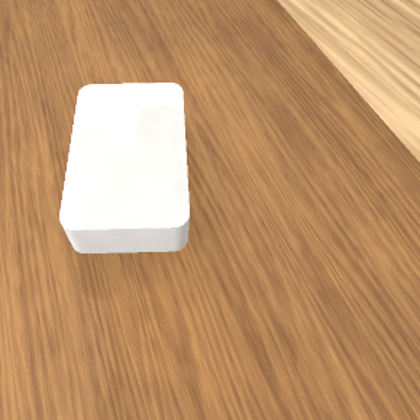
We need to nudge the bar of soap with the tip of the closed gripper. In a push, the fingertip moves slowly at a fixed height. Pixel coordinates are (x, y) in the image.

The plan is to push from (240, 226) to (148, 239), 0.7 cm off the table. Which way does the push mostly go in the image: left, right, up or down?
left

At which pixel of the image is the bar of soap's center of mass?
(130, 161)

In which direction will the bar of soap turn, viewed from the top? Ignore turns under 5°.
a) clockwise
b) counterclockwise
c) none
a
